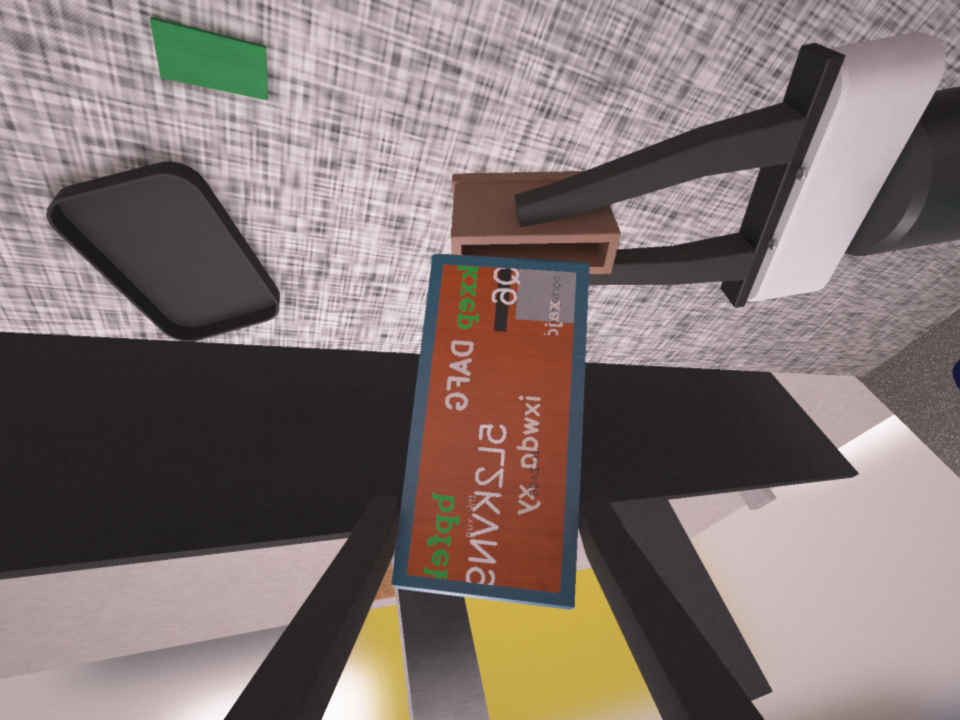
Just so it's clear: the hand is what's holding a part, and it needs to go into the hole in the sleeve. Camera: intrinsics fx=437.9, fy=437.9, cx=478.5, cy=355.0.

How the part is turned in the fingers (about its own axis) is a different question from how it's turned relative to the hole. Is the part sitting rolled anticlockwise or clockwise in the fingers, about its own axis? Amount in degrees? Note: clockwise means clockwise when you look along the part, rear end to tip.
anticlockwise, 3 deg

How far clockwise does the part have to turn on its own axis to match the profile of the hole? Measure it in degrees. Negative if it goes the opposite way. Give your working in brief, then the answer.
Across its tip, its midline runs from [437, 257] to [584, 266]
Matched to the hole, that would run from [437, 256] to [584, 266]
So it's rolled about 1° anticlockwise
Answer: 1

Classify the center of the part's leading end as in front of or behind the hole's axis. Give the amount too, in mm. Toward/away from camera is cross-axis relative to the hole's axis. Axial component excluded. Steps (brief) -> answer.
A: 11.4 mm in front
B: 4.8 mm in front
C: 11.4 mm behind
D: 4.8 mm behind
Tip at [509, 261], hole at [533, 256]
Gap along the axis ≈ 17.8 mm
Pushed straight in, it lands at [508, 237]
Its miss has a component of 22.3 px toward the viewer
Scale that way ≈ 1.95 px/mm
Offset = 22.3 / 1.95 = 11.4 mm
Answer: A

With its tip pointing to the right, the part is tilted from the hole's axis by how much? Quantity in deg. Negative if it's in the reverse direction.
10

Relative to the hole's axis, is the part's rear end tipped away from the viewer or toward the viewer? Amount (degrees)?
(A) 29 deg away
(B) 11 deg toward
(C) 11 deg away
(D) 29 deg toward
A
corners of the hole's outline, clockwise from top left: [460, 244], [609, 242], [603, 266], [462, 269]
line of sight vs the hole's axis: 35 deg
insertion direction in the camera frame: [0.00, -0.74, 0.68]
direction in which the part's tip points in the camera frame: [0.09, -0.97, 0.21]
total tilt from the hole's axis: 31 deg
